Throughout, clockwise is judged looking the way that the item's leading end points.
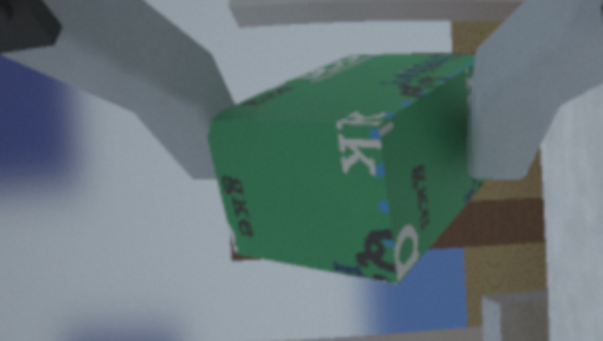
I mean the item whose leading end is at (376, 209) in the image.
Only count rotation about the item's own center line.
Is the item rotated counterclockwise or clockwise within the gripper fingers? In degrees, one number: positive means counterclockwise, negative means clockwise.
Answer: -24.1
